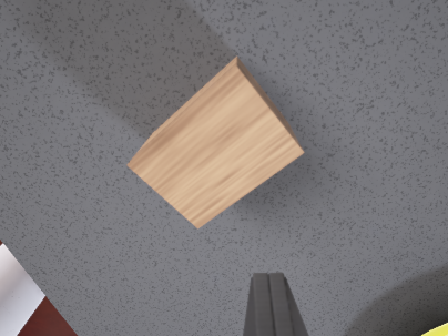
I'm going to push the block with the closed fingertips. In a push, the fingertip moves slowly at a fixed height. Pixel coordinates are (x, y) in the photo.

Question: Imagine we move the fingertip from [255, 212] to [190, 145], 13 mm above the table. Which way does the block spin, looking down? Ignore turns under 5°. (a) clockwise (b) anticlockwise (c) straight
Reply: a
